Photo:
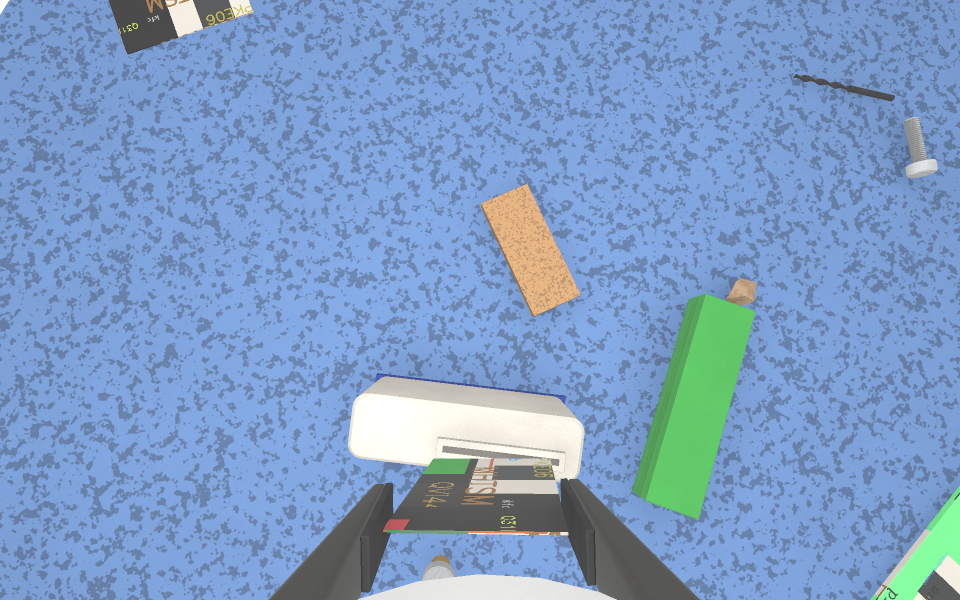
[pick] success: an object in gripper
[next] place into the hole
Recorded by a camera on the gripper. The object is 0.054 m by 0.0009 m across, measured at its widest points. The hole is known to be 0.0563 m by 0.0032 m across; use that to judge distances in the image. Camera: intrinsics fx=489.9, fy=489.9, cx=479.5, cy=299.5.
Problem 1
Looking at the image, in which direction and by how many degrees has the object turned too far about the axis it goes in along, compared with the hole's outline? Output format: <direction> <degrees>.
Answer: counterclockwise 8
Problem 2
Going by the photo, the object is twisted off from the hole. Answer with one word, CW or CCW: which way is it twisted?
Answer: CCW
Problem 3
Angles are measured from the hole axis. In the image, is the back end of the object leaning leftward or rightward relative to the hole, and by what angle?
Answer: Leftward, 5°
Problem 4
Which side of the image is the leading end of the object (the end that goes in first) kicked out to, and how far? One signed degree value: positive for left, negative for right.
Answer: -5°
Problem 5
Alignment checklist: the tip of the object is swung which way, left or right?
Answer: right
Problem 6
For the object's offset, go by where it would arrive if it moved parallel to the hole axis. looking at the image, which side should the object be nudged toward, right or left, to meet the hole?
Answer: right
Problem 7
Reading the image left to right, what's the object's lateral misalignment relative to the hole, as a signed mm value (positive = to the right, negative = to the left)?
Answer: -4.8 mm
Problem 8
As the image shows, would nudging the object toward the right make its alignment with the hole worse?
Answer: No
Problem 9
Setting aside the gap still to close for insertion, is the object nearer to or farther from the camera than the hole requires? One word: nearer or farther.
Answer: nearer
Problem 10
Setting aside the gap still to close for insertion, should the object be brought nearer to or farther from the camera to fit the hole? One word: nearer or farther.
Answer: farther
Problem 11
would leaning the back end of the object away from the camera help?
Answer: yes
